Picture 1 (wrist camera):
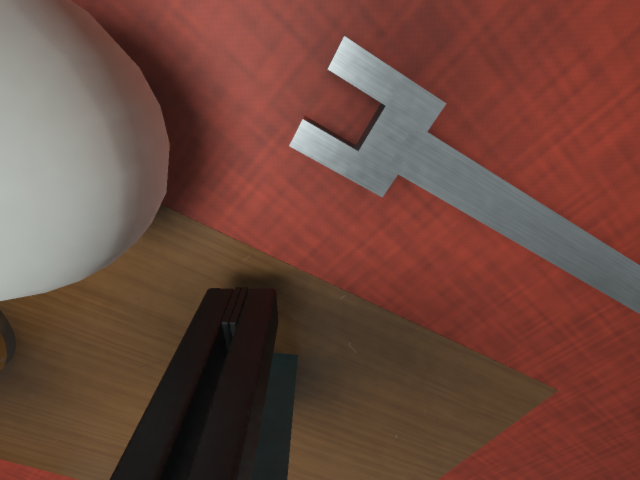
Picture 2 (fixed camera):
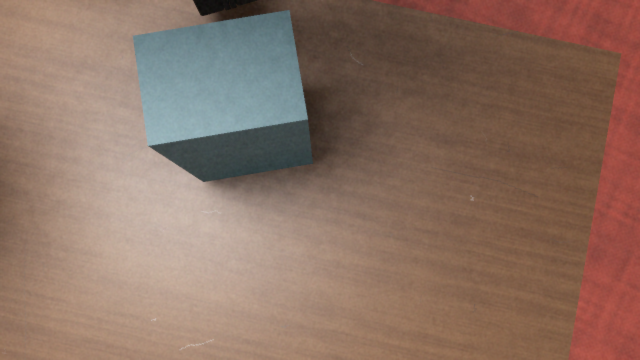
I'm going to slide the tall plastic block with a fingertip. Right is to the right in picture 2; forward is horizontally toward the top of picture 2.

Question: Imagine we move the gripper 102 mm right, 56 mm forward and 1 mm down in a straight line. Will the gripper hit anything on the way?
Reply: No
